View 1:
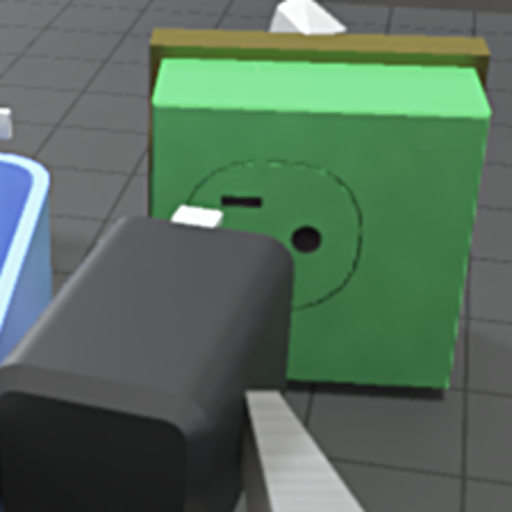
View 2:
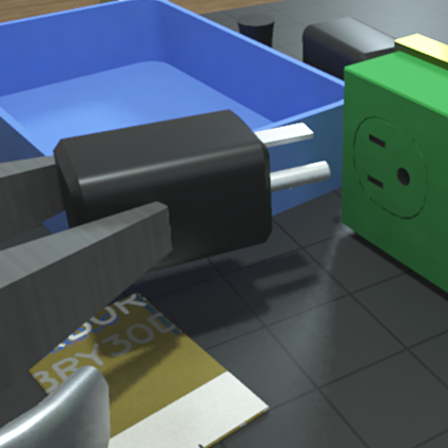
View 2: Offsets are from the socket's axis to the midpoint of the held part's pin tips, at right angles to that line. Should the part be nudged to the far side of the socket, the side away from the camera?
No
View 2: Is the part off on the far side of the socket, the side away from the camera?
Yes
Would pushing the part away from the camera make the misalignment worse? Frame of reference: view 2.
Yes
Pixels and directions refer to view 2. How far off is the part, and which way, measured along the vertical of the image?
8.8 mm toward the top
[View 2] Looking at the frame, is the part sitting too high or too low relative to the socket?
Too high
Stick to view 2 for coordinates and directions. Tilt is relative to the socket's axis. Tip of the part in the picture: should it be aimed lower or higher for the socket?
higher
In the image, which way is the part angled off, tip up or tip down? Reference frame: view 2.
Tip down
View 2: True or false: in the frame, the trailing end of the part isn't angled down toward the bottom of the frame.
True
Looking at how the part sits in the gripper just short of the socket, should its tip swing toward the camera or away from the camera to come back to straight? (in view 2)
Its tip should swing 11° away from the camera.
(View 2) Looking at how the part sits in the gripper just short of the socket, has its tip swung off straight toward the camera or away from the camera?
Its tip has swung 11° toward the camera.
